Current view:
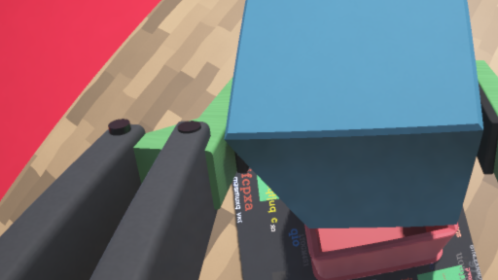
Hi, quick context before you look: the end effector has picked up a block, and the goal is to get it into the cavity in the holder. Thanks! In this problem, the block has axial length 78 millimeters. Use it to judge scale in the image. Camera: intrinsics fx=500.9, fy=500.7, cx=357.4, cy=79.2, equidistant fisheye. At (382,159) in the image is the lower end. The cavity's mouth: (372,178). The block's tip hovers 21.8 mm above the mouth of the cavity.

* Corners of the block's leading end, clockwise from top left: (318,101), (445,95), (453,222), (312,226)
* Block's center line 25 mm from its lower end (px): (375,129)
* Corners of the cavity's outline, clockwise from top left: (299,131), (419,112), (449,226), (319,251)
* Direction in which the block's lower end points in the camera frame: [0.12, 0.49, 0.87]
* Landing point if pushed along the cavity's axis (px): (378,180)
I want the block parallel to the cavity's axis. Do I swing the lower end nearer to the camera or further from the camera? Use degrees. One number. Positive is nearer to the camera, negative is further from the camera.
2.2
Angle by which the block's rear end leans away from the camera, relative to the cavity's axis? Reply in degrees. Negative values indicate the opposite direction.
-2.2
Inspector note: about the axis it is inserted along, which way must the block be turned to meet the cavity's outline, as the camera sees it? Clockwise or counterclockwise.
counterclockwise
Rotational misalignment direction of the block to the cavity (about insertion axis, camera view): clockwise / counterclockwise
clockwise
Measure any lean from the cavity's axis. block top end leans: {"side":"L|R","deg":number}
{"side":"L","deg":7.3}
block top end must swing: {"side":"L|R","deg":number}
{"side":"R","deg":7.3}
